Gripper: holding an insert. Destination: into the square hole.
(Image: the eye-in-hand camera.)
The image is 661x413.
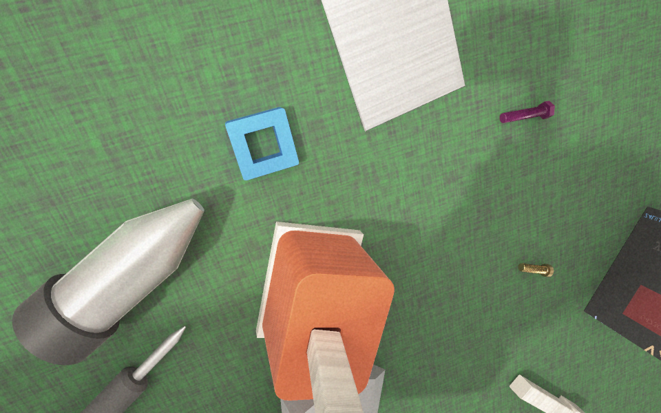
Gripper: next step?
Tilt the insert's back end 6.3 deg to the right and 5.8 deg further from the camera, pivoting on its tip. Move the insert 0.5 mm to the right. Then slide it straight in.
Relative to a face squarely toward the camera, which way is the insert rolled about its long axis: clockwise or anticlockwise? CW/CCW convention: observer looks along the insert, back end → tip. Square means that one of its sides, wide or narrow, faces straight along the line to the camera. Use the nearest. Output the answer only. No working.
clockwise
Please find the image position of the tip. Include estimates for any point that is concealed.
(323, 343)
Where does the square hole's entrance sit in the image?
(324, 341)
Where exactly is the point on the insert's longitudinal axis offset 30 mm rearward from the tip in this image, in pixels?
(336, 404)
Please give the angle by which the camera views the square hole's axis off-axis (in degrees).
41.7 deg
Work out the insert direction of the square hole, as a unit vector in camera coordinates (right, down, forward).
[-0.28, -0.32, 0.90]
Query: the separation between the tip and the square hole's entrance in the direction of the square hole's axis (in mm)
1.1 mm
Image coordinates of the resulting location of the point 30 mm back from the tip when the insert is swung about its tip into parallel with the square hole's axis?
(349, 407)
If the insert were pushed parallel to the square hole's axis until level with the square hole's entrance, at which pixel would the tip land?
(322, 341)
